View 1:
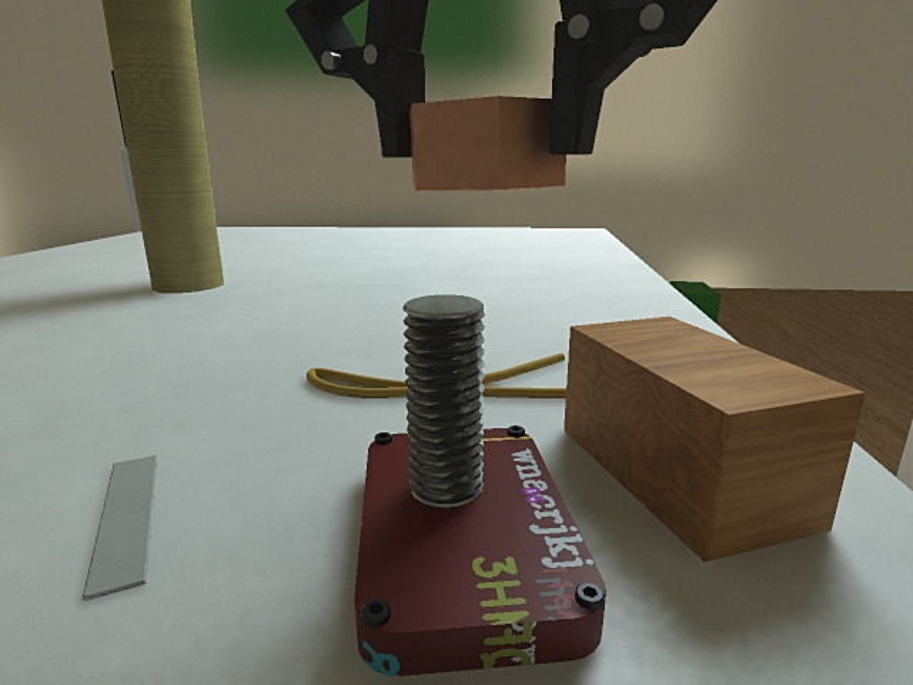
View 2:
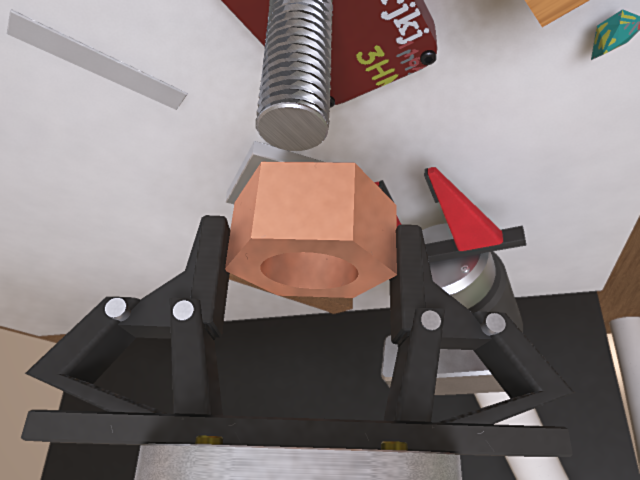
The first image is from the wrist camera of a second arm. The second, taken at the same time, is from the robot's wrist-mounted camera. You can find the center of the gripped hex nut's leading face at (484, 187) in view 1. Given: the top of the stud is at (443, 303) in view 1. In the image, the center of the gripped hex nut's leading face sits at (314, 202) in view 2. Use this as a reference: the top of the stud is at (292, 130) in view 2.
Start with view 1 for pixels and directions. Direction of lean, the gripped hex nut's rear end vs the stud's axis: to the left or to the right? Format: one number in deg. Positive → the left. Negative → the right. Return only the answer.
1.2
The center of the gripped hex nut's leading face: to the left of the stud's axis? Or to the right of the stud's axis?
right
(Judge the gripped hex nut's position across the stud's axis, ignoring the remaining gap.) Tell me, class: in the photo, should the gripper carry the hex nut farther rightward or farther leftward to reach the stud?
It should carry it farther leftward.
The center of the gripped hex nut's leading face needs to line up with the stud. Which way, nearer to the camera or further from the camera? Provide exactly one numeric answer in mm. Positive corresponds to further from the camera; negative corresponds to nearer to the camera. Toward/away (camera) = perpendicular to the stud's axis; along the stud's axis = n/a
-4.1
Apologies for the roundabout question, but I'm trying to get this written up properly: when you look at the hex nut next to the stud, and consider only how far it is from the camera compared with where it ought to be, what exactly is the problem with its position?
It's too far from the camera
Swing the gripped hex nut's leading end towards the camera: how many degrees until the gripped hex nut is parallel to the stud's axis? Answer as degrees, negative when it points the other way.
-0.8
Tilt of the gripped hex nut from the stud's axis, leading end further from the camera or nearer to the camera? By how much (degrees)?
0.8° nearer
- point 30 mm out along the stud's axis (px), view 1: (442, 194)
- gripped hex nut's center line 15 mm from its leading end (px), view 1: (484, 128)
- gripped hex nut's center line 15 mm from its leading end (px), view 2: (310, 253)
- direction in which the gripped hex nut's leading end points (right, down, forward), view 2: [0.05, -0.90, 0.42]
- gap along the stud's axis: 31.6 mm
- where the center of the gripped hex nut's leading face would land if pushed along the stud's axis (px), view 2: (318, 112)
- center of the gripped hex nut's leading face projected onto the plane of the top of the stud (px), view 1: (483, 299)
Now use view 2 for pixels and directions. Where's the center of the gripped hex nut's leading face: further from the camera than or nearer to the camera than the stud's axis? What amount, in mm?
9.5 mm nearer
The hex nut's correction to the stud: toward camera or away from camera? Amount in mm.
Away from camera, 9.5 mm.
